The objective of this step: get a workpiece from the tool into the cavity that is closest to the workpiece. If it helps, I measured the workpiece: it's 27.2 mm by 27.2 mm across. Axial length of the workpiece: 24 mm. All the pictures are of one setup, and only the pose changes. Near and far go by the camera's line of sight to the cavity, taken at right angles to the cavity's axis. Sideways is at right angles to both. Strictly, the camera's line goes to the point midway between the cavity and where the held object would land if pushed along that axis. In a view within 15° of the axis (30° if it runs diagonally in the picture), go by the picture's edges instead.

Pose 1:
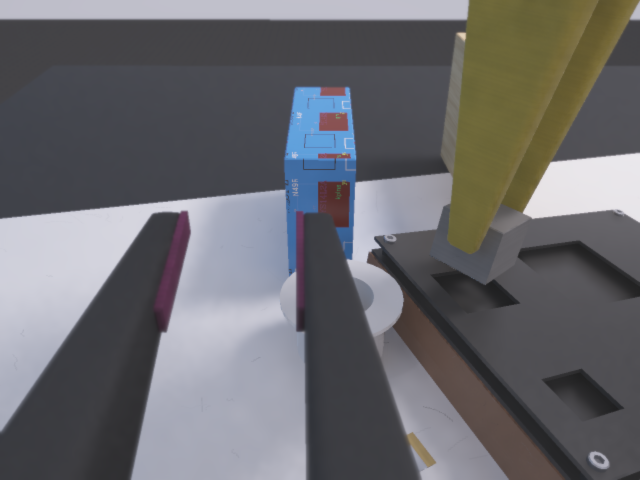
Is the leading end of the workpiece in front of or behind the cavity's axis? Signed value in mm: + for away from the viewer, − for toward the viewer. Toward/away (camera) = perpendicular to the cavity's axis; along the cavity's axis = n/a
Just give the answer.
+4

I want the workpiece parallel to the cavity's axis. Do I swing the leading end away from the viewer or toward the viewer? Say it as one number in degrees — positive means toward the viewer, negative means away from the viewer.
-3

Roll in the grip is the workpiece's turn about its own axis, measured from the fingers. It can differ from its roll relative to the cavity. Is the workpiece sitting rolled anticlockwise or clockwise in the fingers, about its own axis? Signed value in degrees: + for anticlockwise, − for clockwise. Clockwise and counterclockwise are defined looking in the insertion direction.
0

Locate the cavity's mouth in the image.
(474, 288)

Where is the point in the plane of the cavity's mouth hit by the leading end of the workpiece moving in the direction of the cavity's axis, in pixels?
(465, 280)

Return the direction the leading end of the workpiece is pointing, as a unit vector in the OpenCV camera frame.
[-0.16, 0.87, 0.47]

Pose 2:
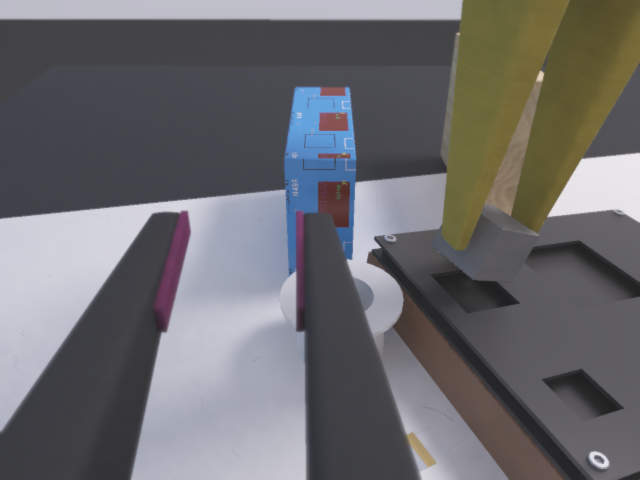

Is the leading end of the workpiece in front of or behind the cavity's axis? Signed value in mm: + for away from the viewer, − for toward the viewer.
+5

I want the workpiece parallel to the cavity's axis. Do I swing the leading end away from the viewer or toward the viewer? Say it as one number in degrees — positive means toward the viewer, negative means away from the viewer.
-13

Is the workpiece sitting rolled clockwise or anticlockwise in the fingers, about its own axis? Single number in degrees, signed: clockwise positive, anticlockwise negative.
-7

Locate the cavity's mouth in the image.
(474, 288)

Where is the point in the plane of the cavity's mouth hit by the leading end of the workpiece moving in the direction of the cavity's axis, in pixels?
(465, 280)

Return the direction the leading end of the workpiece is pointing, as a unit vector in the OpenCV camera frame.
[-0.38, 0.86, 0.35]
